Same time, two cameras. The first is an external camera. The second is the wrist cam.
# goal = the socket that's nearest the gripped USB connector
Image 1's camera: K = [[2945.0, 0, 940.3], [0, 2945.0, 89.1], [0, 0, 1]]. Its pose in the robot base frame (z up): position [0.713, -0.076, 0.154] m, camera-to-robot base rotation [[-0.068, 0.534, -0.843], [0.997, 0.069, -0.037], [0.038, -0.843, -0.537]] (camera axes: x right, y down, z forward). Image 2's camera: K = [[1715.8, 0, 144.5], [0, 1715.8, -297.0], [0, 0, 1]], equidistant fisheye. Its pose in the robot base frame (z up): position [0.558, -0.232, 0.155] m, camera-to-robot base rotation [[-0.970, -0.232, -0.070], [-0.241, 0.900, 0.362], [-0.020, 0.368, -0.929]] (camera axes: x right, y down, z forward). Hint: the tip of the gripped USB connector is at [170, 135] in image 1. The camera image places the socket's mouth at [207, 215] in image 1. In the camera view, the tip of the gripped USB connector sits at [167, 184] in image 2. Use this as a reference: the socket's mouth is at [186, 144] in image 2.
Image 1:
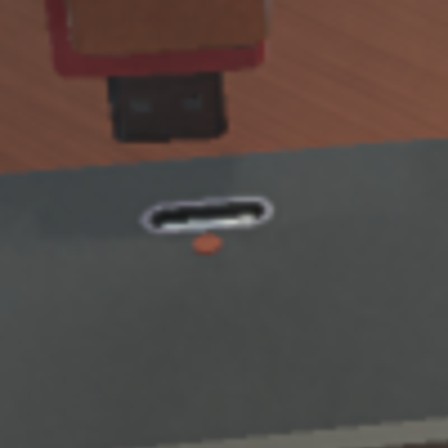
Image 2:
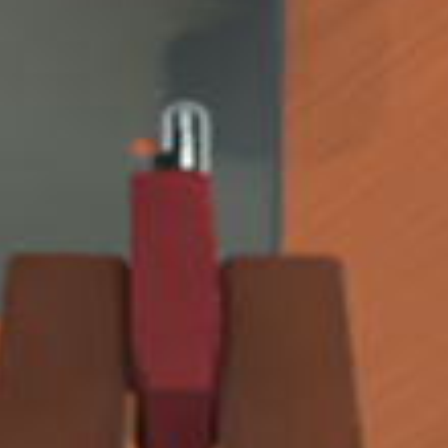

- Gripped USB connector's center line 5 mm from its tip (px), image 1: [164, 76]
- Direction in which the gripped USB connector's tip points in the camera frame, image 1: [-0.04, 0.86, 0.51]
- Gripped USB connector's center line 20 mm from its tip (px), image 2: [173, 336]
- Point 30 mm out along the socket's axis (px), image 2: [186, 362]
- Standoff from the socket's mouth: 8.6 mm
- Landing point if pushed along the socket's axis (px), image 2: [167, 128]
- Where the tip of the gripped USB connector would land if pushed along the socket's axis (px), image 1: [182, 230]
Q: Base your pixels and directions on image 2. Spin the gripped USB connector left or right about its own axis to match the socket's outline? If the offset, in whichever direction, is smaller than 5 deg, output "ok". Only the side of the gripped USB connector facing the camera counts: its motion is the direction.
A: ok
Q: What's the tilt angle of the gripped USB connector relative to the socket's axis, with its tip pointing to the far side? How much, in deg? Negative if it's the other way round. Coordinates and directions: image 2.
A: -0.7
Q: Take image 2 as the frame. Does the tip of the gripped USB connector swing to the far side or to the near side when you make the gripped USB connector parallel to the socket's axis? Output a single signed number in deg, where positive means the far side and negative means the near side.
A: +0.7
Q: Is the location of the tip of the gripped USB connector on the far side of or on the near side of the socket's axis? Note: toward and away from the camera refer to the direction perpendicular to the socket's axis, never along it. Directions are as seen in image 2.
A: Near side
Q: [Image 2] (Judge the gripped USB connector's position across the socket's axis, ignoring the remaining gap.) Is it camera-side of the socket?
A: Yes.
